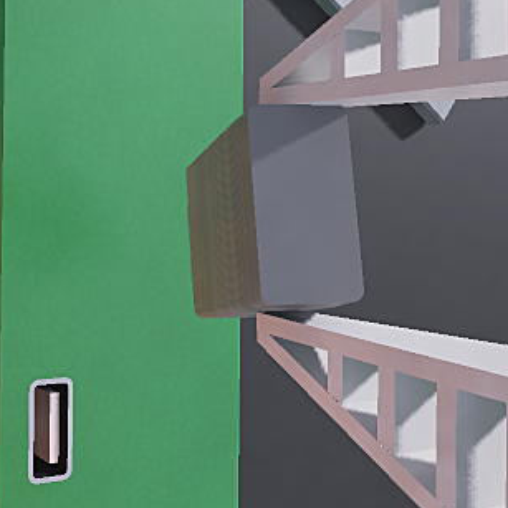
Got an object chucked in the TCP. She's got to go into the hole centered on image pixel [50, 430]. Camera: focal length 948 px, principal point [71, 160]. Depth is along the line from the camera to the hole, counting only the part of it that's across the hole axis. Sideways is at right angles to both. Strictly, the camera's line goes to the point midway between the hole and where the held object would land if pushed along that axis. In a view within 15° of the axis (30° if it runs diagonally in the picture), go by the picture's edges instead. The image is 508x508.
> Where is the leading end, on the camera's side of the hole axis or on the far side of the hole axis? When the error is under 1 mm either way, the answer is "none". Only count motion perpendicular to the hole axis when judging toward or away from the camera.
Far side

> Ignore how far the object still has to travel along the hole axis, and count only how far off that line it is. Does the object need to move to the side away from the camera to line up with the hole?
No

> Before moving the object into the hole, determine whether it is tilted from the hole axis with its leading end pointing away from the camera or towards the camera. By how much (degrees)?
24° away
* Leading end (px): [206, 250]
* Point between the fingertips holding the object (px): [275, 209]
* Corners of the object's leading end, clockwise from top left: [186, 205], [220, 204], [226, 296], [192, 297]
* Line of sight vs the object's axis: 14°
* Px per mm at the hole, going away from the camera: 6.4
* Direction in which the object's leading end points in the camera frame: [-0.07, 0.20, 0.98]
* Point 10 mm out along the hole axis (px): [83, 449]
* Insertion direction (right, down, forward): [-0.44, 0.01, 0.90]
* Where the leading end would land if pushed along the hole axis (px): [145, 242]
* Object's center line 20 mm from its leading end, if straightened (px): [308, 264]
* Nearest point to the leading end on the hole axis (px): [103, 461]
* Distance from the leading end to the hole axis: 29 mm
